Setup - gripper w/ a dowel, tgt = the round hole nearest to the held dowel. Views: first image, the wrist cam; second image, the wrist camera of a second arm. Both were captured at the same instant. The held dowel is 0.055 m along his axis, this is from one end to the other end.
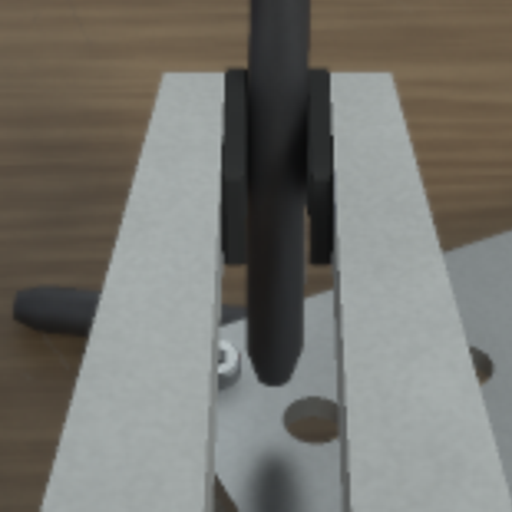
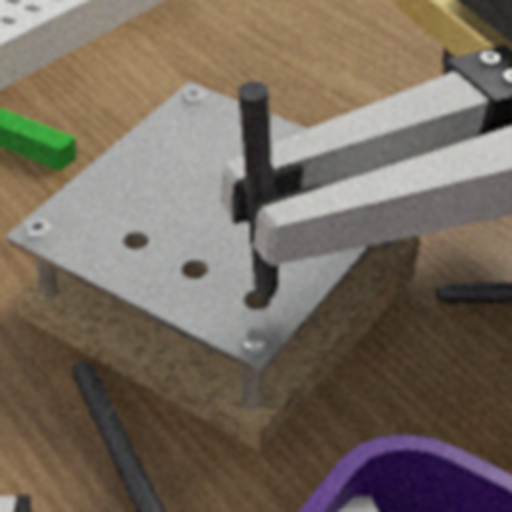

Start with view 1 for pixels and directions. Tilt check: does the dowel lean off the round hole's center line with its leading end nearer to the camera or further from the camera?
nearer
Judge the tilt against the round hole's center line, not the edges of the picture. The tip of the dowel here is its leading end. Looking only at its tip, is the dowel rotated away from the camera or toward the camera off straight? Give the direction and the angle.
Toward the camera, 4°
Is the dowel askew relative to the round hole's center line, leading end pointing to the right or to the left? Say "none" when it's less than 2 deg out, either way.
none
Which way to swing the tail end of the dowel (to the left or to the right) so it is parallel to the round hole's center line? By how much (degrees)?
0 deg
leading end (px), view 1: [273, 375]
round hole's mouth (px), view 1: [315, 419]
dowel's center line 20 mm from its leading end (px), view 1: [276, 190]
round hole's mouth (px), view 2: [257, 299]
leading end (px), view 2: [267, 294]
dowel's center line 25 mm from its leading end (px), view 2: [261, 210]
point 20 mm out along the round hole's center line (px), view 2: [257, 233]
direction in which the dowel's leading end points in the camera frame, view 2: [0.11, 0.68, 0.73]
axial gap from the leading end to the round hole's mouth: 5.4 mm
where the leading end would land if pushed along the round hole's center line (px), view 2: [266, 311]
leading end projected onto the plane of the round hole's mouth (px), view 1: [273, 420]
